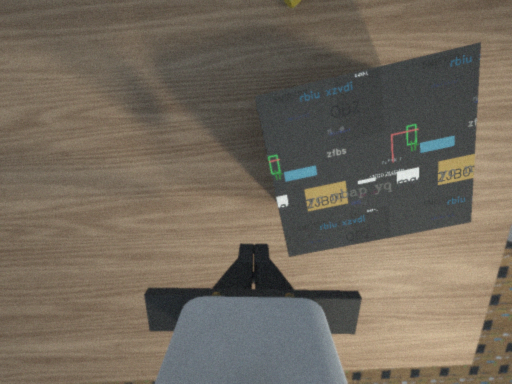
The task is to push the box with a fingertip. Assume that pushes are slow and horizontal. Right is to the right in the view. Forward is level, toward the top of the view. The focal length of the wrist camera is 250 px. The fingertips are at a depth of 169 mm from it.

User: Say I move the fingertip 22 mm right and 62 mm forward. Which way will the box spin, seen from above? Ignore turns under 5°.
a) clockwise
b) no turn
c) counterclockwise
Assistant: a

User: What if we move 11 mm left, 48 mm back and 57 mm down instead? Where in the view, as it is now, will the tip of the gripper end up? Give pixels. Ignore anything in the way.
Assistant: (242, 264)

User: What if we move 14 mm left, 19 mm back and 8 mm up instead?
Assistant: (233, 285)

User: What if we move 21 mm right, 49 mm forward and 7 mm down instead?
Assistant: (286, 181)

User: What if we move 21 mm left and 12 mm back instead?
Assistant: (223, 269)
